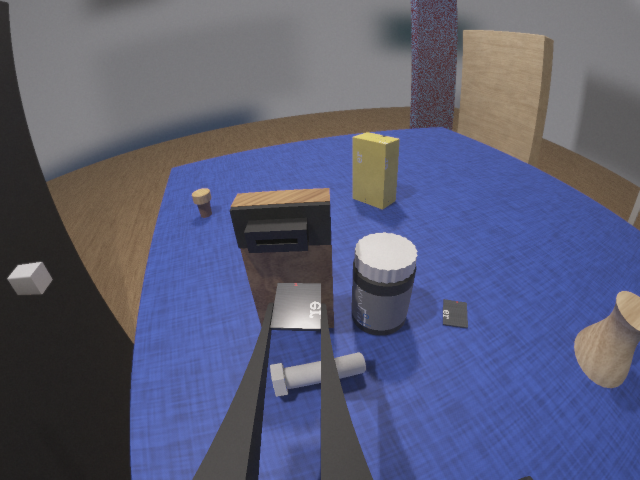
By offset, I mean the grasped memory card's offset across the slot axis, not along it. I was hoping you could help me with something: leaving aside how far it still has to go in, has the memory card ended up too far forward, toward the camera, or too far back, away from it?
back

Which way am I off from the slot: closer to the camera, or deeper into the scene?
Deeper into the scene.

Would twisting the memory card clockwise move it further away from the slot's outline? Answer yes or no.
Yes

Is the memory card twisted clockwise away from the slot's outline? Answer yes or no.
Yes

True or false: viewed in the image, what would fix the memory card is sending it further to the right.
False
